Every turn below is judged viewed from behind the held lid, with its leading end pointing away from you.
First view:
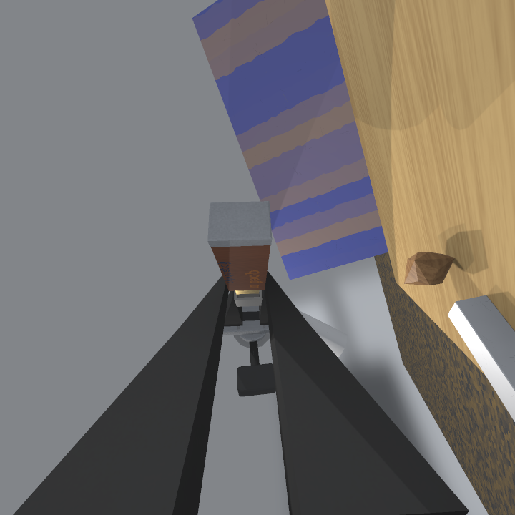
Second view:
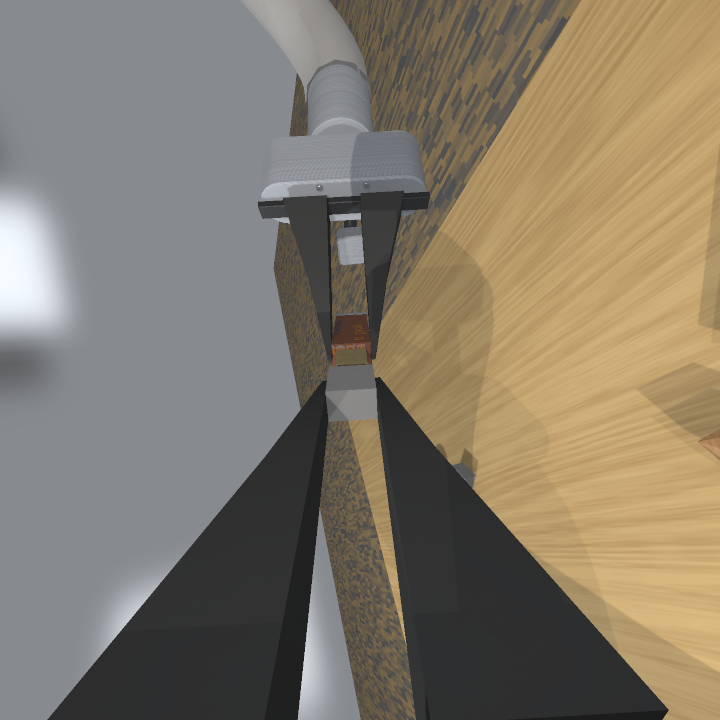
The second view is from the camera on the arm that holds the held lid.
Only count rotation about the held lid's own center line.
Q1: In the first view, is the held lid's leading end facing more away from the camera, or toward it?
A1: toward
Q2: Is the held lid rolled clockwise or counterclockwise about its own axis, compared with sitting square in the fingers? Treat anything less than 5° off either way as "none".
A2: none
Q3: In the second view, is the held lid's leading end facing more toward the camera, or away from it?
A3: away
